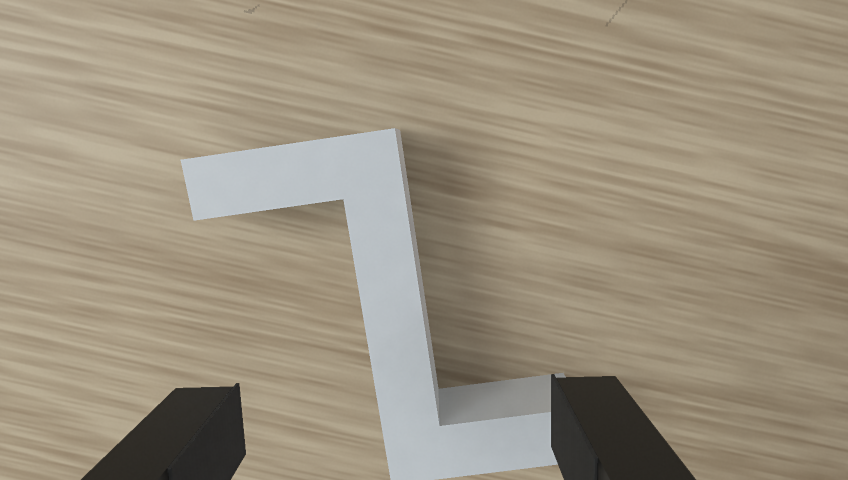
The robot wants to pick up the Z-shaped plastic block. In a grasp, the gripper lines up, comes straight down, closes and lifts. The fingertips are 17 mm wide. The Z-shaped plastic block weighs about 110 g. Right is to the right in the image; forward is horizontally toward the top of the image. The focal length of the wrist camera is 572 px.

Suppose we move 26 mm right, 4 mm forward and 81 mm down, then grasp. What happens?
A finger hits the Z-shaped plastic block on the way in.

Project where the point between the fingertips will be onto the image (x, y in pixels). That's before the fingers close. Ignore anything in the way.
[482, 298]

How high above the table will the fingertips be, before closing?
7 mm

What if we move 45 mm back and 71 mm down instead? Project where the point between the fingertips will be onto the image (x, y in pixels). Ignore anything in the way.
[409, 437]

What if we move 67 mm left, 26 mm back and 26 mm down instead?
[161, 458]

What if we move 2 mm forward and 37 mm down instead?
[404, 347]

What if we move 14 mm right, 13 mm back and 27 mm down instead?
[452, 412]

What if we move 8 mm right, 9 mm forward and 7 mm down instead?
[432, 365]
